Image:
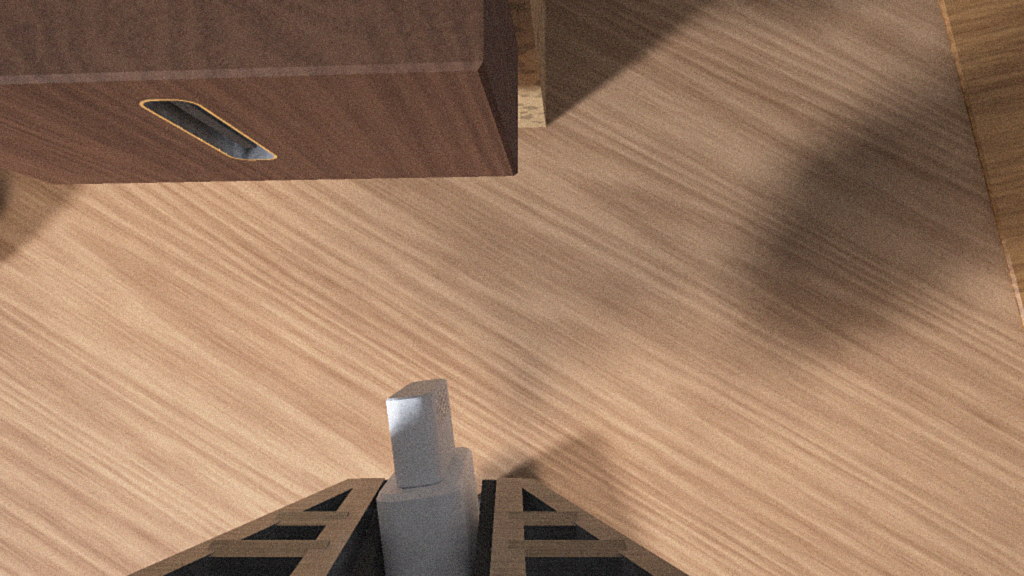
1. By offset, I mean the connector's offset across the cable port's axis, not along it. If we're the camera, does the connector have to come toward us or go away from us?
toward us
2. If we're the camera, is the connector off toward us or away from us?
away from us
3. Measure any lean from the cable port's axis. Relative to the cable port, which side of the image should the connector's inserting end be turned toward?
Right
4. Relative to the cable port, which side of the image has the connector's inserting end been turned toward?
Left
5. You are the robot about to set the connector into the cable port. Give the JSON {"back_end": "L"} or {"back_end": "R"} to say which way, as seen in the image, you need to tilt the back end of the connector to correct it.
{"back_end": "L"}
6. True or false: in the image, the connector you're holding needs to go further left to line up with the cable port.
True
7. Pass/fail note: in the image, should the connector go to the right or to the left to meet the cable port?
To the left
